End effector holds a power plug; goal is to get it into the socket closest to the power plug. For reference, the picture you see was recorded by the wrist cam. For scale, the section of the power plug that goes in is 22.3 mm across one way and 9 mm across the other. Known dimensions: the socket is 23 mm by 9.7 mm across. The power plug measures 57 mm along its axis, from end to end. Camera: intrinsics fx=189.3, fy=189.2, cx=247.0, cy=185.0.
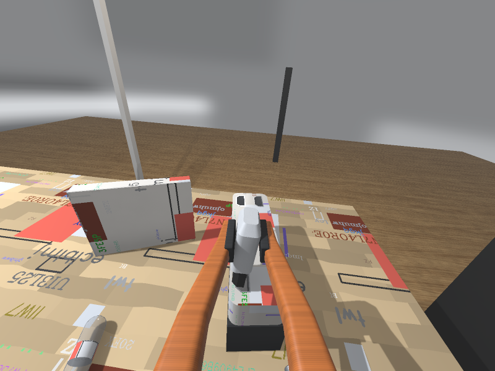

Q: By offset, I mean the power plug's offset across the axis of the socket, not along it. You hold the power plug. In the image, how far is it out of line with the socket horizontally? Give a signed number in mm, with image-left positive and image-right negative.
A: +3.6 mm
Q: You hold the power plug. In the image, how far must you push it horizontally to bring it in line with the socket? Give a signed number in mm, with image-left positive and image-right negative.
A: -3.6 mm
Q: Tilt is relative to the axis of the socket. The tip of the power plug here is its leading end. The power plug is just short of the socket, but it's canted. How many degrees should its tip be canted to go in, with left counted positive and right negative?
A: -6°
